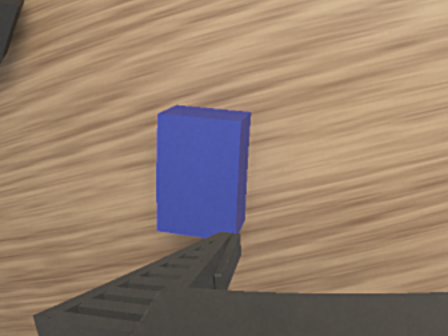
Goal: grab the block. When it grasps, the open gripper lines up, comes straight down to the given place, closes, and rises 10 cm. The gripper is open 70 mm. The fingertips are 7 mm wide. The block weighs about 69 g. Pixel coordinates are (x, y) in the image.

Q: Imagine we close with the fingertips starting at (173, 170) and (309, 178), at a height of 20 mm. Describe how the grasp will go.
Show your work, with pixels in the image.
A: Way in: a finger hits the block at (163, 181).
Answer: A finger hits the block on the way in.
